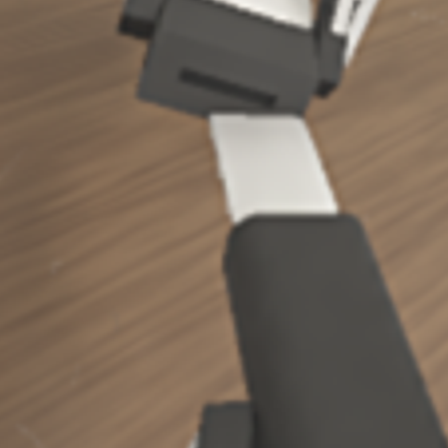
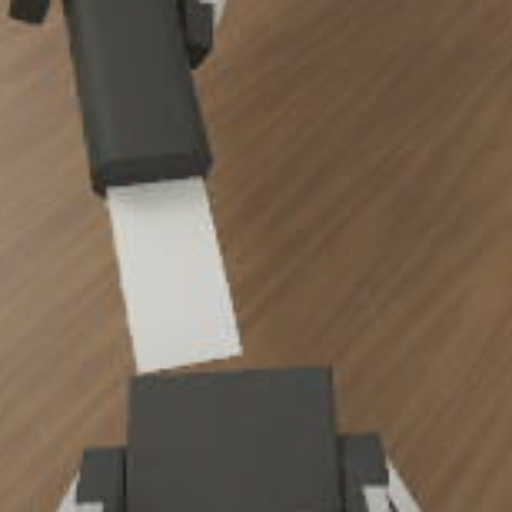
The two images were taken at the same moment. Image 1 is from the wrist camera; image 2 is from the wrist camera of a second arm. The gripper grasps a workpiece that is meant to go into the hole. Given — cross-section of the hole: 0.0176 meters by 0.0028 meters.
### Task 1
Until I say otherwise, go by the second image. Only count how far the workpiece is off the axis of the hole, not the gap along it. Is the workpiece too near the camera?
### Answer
No

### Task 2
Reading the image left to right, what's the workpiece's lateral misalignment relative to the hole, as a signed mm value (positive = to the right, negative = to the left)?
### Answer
-6.0 mm

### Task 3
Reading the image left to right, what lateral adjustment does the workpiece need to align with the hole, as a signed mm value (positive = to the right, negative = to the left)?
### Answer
+6.0 mm

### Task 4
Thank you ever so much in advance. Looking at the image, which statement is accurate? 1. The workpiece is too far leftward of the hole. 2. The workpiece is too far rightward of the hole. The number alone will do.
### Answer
1

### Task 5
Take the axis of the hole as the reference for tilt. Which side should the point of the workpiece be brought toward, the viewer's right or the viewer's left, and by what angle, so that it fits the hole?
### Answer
The viewer's left, 11°

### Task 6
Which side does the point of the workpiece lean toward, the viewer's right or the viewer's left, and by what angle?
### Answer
The viewer's right, 11°

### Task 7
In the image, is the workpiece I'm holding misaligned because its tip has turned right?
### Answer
Yes
